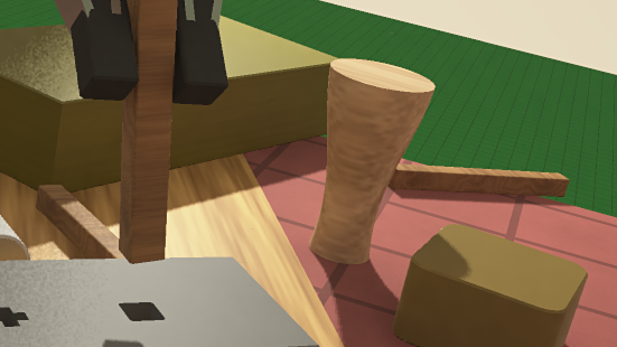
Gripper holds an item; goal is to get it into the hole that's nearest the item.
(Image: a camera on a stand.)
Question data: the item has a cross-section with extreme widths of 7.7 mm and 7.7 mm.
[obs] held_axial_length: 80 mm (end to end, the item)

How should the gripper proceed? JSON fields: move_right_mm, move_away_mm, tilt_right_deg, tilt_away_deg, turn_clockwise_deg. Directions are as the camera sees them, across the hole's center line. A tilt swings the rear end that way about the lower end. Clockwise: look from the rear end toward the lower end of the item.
{"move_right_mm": 2.1, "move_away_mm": -2.6, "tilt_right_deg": 7, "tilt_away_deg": 3, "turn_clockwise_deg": 0}
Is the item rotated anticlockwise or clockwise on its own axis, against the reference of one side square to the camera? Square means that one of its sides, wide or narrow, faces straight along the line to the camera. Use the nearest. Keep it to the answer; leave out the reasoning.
Anticlockwise
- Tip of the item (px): [141, 253]
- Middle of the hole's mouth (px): [141, 311]
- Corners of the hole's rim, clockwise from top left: [117, 303], [152, 302], [166, 319], [130, 321]
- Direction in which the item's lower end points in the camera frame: [-0.07, 0.89, 0.45]
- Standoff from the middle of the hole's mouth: 11.8 mm
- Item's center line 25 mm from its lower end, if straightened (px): [161, 140]
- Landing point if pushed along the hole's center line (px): [132, 304]
